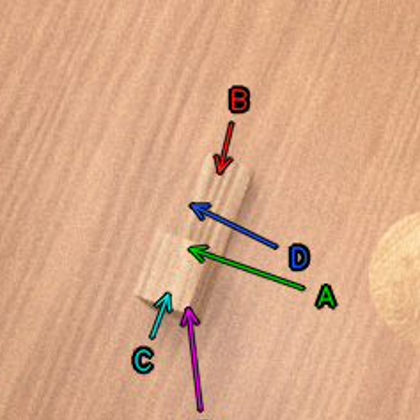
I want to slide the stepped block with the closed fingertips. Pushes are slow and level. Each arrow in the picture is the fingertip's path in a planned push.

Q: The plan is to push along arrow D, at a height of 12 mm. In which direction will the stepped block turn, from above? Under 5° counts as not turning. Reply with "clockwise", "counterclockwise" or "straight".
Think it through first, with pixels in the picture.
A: The push goes from (275, 246) to (192, 205).
In the picture, it goes mostly left.
The center of mass is at (190, 259). Projected to the push's height, it's at (192, 263).
The push's line passes above the center of mass.
Pushing left, above the center of mass, turns it counterclockwise.
Answer: counterclockwise
